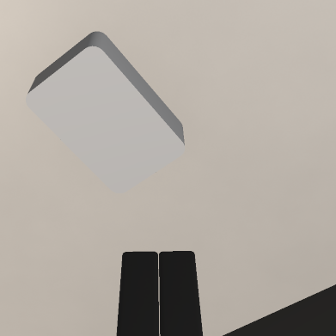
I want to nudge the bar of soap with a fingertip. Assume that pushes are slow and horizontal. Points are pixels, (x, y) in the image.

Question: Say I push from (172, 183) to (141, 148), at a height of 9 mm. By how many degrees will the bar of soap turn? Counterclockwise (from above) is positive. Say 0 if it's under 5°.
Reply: 0
